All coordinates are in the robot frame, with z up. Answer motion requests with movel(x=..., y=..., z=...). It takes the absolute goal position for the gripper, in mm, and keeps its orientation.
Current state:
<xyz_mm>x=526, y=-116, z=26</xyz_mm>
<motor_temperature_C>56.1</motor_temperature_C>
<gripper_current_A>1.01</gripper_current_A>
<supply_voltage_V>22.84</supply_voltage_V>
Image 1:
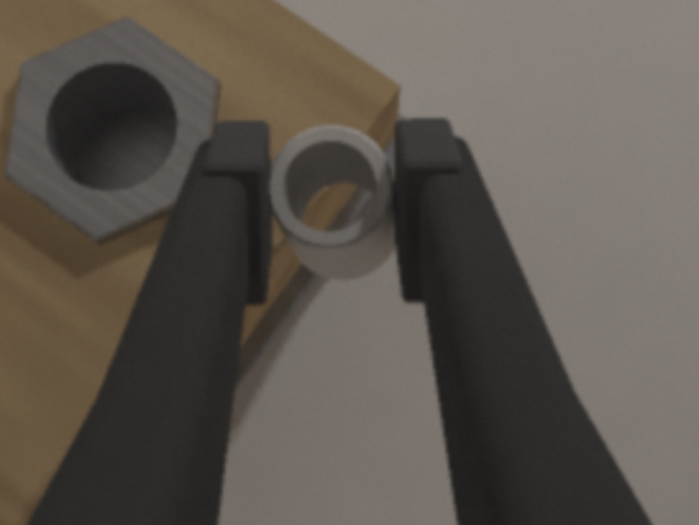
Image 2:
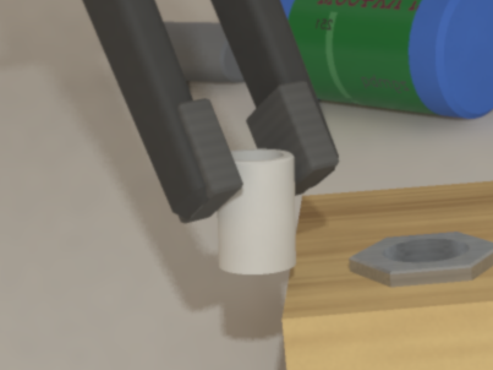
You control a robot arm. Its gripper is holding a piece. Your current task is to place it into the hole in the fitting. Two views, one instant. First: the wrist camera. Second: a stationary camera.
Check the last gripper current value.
1.01 A
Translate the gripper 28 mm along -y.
movel(x=526, y=-144, z=26)
